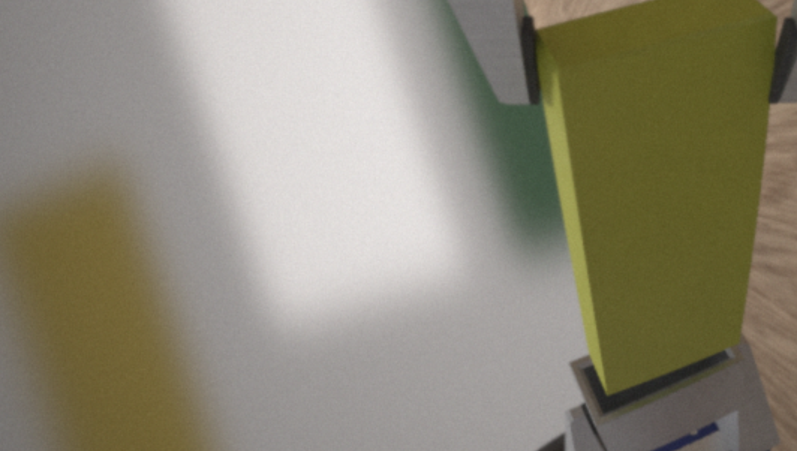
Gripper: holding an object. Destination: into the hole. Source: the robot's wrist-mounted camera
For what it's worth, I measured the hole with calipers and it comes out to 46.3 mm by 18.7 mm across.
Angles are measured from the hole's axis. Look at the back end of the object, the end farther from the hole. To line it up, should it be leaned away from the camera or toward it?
Toward it
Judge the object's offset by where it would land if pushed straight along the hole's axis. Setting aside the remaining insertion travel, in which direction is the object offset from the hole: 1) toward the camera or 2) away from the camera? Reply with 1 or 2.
1
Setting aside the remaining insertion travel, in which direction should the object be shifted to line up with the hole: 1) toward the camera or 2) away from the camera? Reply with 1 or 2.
2
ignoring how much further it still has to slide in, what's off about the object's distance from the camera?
it's too close
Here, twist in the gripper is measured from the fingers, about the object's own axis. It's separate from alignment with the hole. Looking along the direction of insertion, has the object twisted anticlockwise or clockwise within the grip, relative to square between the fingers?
anticlockwise
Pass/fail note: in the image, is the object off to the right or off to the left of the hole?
Off to the right
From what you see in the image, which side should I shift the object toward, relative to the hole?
The left
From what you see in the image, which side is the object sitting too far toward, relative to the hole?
The right
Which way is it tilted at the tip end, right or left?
left
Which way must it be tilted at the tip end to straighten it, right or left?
right
